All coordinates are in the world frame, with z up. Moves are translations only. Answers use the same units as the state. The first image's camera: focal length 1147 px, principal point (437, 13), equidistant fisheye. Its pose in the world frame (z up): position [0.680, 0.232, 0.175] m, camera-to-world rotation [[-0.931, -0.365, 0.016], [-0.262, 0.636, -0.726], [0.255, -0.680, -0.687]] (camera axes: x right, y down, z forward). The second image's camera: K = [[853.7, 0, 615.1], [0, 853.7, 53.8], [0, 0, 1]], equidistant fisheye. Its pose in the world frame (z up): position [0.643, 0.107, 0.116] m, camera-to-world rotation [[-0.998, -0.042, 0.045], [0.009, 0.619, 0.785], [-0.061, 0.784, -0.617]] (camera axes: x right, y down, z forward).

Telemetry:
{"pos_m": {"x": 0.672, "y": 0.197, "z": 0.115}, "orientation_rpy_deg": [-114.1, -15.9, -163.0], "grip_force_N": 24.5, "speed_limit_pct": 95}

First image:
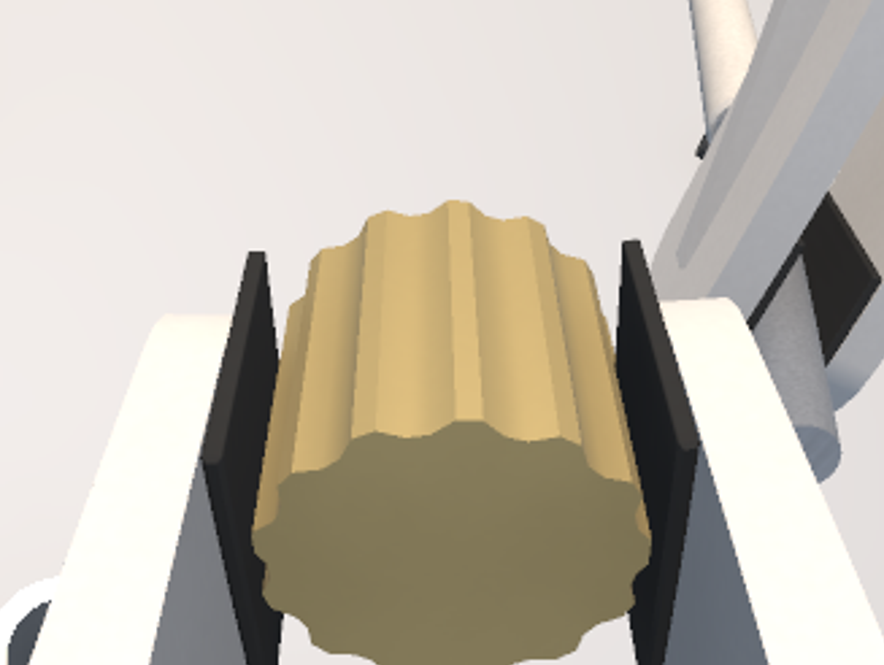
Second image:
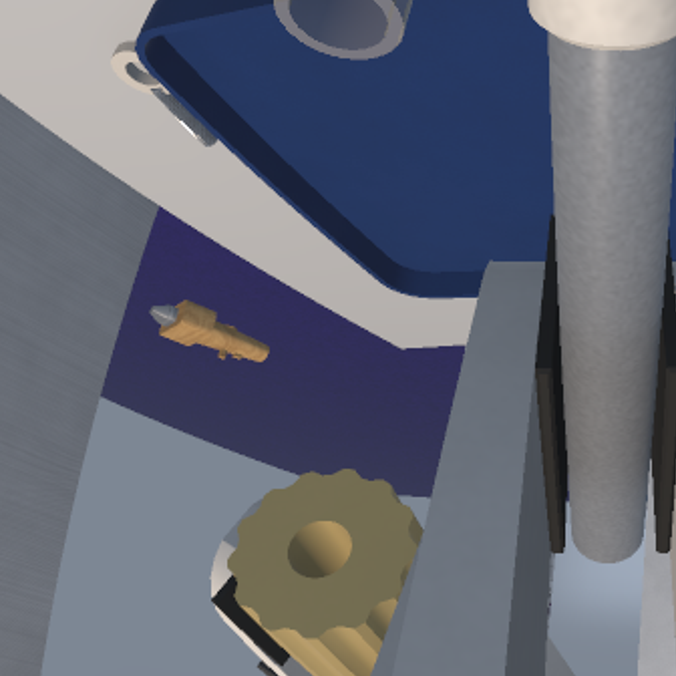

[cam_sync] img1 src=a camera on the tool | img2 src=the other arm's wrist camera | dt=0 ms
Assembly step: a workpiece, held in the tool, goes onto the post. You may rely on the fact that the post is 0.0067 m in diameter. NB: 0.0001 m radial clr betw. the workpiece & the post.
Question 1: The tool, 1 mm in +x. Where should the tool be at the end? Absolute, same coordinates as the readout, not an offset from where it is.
{"x": 0.673, "y": 0.197, "z": 0.115}

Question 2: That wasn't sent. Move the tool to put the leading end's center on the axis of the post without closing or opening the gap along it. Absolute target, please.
{"x": 0.644, "y": 0.198, "z": 0.112}
